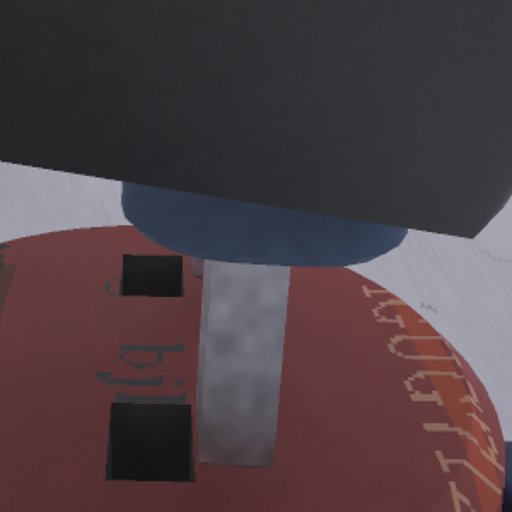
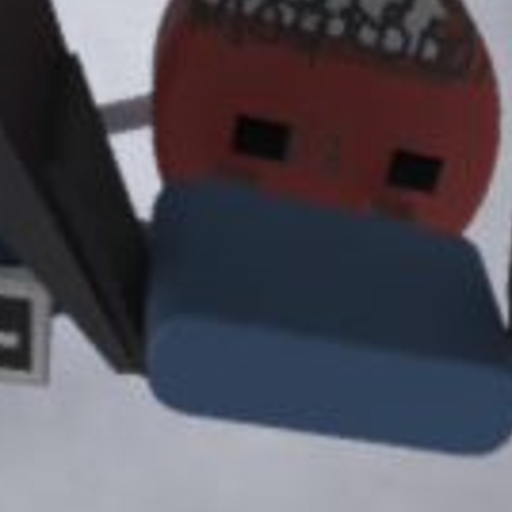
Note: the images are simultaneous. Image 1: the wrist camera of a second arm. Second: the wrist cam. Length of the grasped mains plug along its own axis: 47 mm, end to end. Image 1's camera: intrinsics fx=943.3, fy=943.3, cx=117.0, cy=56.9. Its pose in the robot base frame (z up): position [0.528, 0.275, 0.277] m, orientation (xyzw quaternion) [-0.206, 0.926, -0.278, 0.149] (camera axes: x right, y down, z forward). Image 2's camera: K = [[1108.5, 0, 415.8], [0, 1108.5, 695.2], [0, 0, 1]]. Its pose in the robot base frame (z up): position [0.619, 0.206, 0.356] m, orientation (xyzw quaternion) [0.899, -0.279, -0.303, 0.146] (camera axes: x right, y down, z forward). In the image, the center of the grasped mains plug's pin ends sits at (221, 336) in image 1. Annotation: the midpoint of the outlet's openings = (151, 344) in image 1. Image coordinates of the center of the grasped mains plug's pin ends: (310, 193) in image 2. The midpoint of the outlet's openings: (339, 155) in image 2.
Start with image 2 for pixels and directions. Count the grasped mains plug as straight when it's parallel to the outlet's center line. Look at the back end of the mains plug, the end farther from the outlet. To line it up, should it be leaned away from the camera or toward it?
Toward it
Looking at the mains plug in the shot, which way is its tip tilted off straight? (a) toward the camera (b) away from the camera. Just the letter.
a
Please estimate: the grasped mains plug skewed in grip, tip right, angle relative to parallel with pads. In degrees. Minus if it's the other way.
-8.7
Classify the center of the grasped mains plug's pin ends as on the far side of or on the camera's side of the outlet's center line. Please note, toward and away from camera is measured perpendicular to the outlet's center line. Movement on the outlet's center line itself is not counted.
Far side
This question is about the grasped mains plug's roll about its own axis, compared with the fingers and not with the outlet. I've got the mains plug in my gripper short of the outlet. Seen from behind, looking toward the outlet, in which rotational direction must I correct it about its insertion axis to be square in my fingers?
Counter-clockwise
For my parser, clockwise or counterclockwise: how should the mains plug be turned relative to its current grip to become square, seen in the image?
counterclockwise
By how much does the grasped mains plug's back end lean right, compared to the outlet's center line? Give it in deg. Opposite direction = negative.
-0.8
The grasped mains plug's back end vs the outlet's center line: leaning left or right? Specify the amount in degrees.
0.8 degrees left
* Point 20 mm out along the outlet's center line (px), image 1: (152, 80)
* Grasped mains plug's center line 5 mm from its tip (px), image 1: (226, 269)
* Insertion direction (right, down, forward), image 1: [0.00, 0.97, 0.24]
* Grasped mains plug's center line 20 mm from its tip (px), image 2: (323, 269)
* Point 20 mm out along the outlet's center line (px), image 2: (356, 222)
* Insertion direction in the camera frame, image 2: [-0.15, -0.75, 0.65]
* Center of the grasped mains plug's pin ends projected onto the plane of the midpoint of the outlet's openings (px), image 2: (308, 184)
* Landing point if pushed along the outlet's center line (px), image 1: (221, 371)
